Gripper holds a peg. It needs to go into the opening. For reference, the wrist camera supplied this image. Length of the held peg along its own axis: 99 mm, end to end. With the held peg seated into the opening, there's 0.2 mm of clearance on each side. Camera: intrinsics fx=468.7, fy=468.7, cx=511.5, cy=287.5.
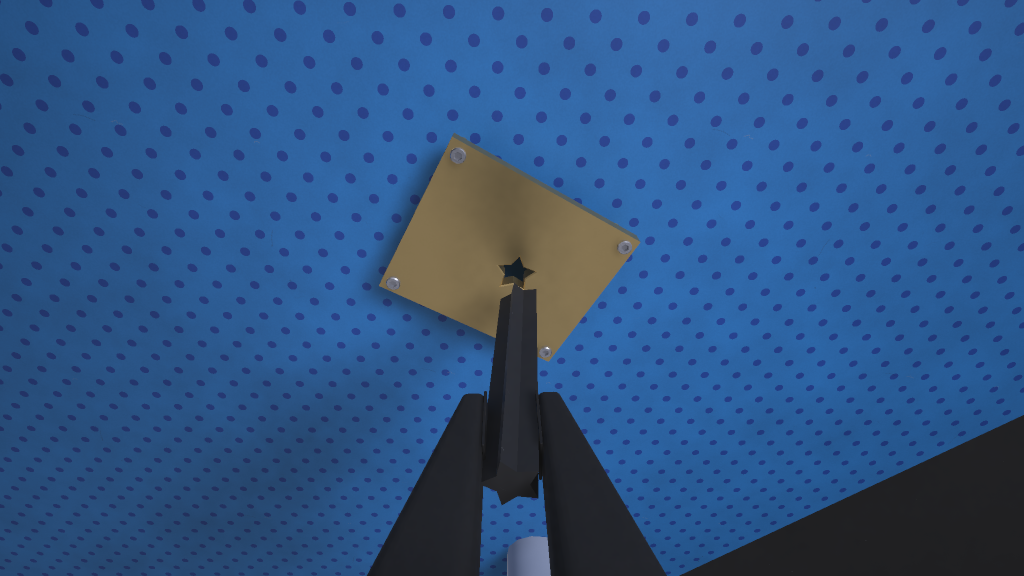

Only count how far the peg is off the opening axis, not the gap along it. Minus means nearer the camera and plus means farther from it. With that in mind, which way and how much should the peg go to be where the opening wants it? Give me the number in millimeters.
-2.7 mm
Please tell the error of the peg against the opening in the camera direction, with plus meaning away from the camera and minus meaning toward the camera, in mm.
+2.7 mm
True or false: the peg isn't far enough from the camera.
False
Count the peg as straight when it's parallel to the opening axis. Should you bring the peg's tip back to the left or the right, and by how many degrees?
The left, 3°
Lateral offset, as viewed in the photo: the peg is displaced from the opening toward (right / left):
Right
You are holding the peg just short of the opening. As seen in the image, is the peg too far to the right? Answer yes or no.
Yes
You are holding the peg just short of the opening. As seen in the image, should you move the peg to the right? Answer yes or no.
No
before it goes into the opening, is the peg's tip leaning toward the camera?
no
